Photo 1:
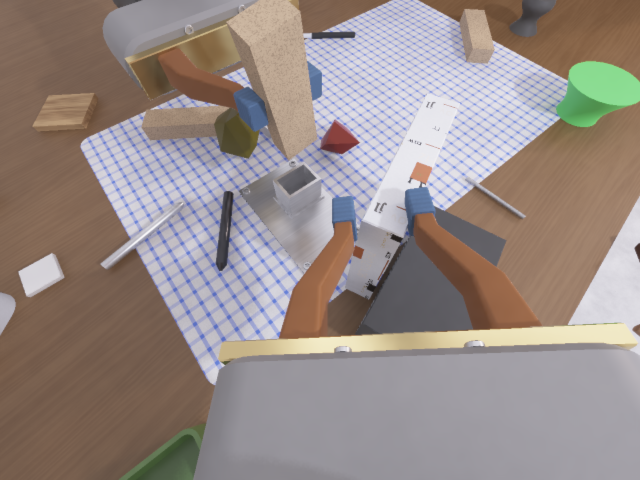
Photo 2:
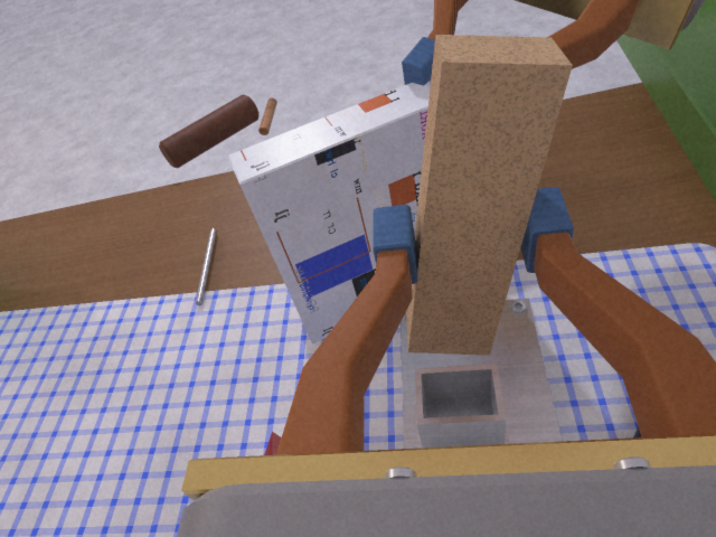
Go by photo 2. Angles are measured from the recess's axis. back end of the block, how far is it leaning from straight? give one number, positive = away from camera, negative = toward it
+7.7°
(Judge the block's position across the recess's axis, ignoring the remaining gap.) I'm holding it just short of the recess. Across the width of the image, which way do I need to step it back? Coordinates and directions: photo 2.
To the right.
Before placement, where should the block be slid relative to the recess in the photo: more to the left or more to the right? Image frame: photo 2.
It should be slid more to the right.
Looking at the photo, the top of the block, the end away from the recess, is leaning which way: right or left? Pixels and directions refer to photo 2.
right
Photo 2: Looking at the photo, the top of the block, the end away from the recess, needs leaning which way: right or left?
left
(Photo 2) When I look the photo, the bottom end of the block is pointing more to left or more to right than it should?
left
